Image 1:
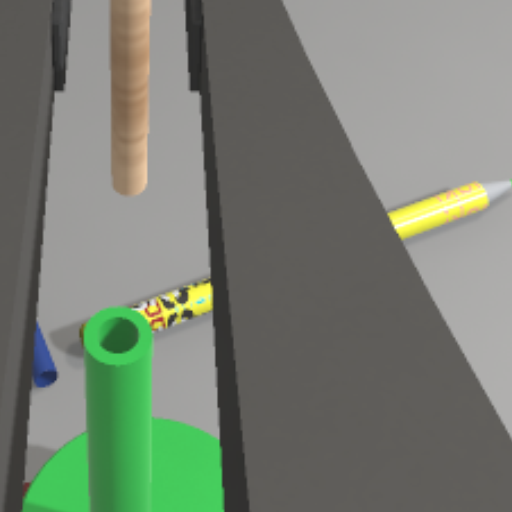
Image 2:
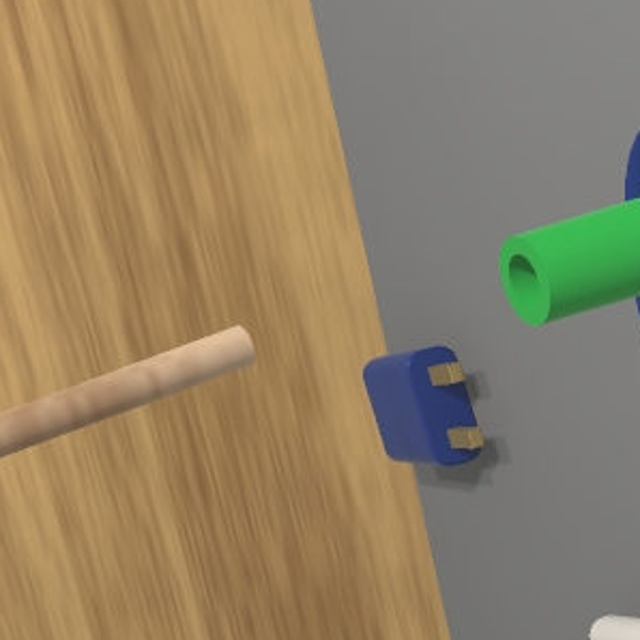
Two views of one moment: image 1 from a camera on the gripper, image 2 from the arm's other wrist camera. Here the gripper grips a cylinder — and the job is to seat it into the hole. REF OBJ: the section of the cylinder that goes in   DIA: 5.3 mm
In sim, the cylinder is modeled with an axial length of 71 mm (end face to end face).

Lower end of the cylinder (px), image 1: (129, 181)
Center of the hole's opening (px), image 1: (117, 335)
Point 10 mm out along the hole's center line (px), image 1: (117, 293)
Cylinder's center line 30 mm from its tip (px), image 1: (129, 46)
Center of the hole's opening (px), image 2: (523, 281)
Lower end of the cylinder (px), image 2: (244, 345)
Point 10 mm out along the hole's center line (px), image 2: (440, 306)
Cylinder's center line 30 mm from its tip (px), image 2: (23, 427)
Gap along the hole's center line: 33.5 mm
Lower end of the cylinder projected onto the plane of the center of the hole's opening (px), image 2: (517, 263)
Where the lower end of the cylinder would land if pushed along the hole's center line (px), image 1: (130, 328)
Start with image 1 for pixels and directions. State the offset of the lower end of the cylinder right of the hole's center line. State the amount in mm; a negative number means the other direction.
2.0
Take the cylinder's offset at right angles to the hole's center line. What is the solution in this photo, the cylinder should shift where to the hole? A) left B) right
A
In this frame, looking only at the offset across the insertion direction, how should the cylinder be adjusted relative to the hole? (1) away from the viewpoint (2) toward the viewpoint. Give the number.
2
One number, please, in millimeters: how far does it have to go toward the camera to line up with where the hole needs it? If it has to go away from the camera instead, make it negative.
+1.3 mm
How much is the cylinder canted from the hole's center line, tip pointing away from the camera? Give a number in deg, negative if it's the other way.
8
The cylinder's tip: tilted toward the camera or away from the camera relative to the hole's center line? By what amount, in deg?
Away, 8°
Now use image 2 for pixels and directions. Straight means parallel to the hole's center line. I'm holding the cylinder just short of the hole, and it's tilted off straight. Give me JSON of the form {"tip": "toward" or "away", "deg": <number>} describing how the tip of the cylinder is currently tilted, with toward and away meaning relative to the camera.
{"tip": "away", "deg": 7}
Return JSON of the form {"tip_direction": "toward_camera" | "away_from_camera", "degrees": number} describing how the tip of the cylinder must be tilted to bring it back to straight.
{"tip_direction": "toward_camera", "degrees": 7}
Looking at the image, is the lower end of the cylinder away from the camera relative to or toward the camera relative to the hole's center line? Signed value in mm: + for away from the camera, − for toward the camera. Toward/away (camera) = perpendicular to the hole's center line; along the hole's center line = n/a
0.2
